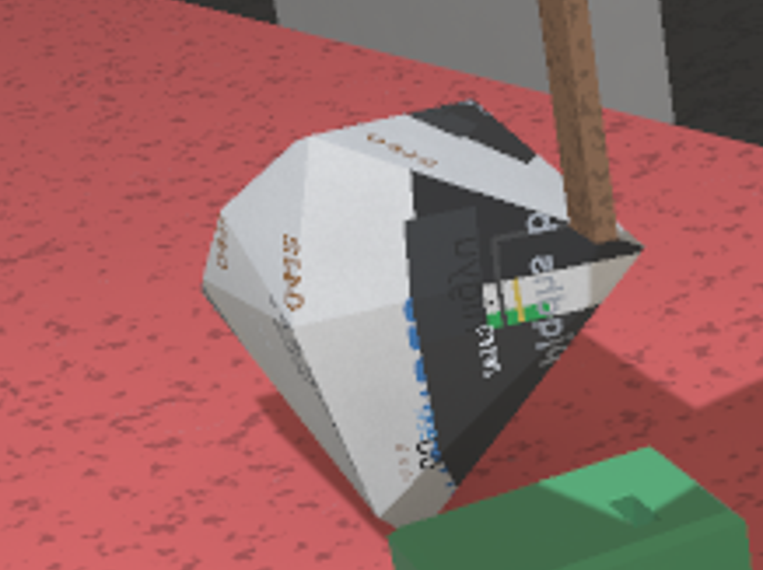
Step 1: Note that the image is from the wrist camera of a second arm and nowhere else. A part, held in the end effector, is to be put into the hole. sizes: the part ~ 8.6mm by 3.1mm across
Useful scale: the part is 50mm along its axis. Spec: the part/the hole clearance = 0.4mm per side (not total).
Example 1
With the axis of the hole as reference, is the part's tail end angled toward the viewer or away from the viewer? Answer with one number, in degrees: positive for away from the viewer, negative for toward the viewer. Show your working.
If it were straight, the part would be seen about 70° from end-on
It's seen about 70° from end-on
Its tail end leans 70 - 70 = 0°
Answer: 0
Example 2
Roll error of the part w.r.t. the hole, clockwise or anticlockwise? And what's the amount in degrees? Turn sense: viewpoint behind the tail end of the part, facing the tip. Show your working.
Across its tip, its midline runs from (582, 235) to (604, 229)
Matched to the hole, that would run from (582, 235) to (604, 229)
So it's rolled about 0°
Answer: 0°
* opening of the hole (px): (634, 509)
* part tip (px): (593, 232)
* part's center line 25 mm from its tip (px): (568, 44)
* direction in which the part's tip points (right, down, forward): [0.08, 0.91, 0.42]
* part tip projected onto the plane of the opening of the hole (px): (633, 508)
